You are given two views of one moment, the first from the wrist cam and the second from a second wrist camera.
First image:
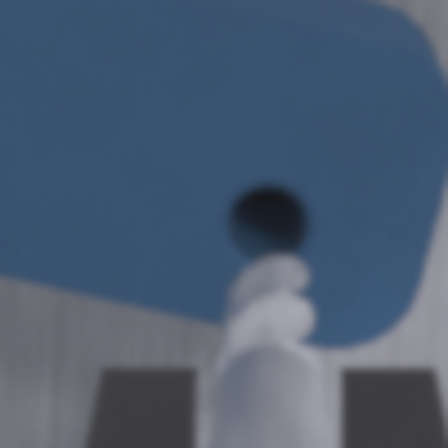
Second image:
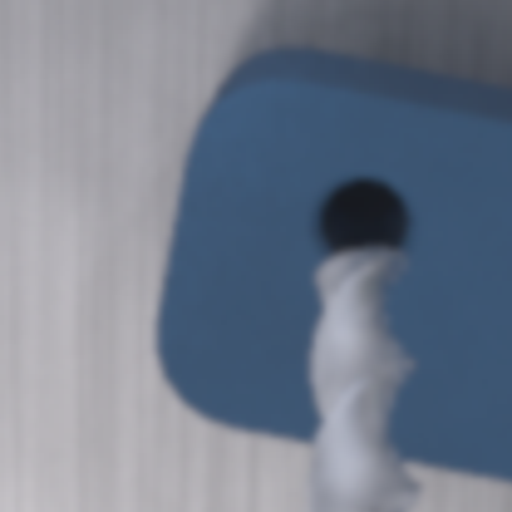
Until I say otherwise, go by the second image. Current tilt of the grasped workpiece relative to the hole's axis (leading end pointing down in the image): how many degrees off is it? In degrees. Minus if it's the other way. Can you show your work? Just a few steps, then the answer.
Leading end at (362, 269)
50 mm back along its center line: (365, 497)
If it were straight, that would be at (358, 407)
The difference has a component of 93.0 px down in the image
At about 11.09 px/mm, that's 93.0 / 11.09 = 8.4 mm
Its tail end leans asin(8.4 / 50) = 10° that way, so its leading end points up in the image
=> -10

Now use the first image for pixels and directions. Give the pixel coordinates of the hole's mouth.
(267, 227)

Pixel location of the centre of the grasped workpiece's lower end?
(268, 281)

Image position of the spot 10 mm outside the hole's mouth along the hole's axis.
(267, 251)

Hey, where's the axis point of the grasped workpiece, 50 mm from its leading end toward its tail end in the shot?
(268, 371)

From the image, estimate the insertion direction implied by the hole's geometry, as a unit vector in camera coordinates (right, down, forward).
[-0.01, -0.19, 0.98]

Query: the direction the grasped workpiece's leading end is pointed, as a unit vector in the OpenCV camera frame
[0.00, -0.02, 1.00]

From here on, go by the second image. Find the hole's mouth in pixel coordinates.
(364, 223)

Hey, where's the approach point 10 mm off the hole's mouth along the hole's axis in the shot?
(364, 242)

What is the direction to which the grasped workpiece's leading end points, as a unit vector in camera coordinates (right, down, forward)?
[-0.01, -0.41, 0.91]

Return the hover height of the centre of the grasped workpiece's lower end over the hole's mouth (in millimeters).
22.4 mm

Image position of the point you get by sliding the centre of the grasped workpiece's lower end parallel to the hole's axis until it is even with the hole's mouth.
(364, 225)

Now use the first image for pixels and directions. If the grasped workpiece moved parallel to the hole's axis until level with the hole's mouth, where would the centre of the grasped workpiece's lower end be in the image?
(267, 226)
